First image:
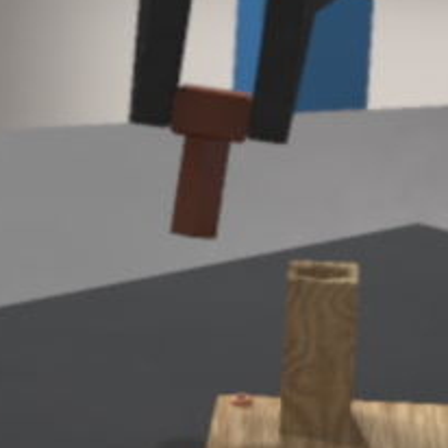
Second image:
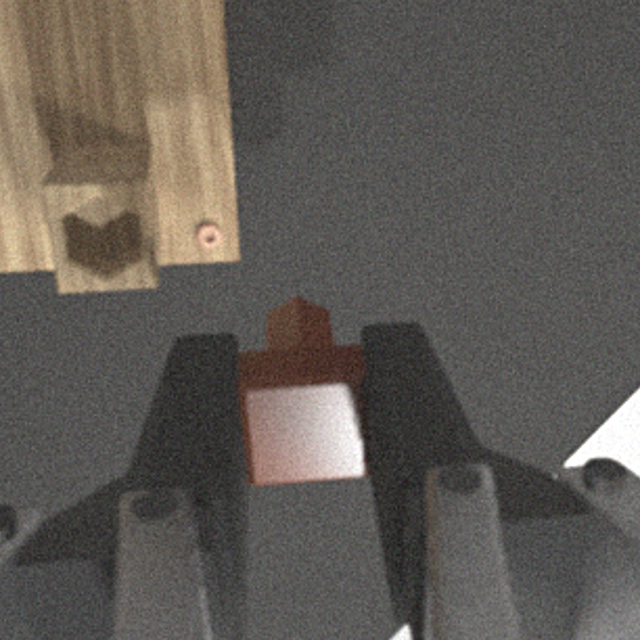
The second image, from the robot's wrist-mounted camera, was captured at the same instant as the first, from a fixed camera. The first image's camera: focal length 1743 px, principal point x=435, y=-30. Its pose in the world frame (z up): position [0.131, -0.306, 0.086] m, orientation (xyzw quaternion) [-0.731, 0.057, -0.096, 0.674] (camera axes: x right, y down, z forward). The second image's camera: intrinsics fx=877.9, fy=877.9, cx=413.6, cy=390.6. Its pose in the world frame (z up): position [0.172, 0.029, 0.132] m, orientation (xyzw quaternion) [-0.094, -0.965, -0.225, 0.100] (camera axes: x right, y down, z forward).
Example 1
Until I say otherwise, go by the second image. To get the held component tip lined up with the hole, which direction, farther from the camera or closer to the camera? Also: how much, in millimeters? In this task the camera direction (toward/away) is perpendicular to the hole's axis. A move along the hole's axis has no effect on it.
15.8 mm closer
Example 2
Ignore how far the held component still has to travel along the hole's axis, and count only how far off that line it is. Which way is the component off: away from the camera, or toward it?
away
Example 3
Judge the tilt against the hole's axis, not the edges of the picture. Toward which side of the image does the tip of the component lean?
Right
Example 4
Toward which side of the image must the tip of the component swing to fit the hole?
Left
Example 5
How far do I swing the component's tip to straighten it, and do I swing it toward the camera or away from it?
5.4°, away from the camera
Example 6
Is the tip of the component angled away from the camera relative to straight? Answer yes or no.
no
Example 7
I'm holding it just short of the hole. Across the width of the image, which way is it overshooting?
To the right.
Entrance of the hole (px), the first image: x=323, y=271
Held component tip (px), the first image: x=193, y=234
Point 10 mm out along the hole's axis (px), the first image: x=326, y=226
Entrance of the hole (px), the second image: x=101, y=238
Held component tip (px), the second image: x=299, y=328
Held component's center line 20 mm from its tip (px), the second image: x=303, y=387
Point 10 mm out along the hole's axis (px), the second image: x=96, y=256
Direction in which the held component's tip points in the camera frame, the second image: [-0.14, -0.50, 0.85]
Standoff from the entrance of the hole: 3.0 mm
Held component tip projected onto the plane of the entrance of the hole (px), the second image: x=297, y=322
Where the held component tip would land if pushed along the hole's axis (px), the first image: x=192, y=247
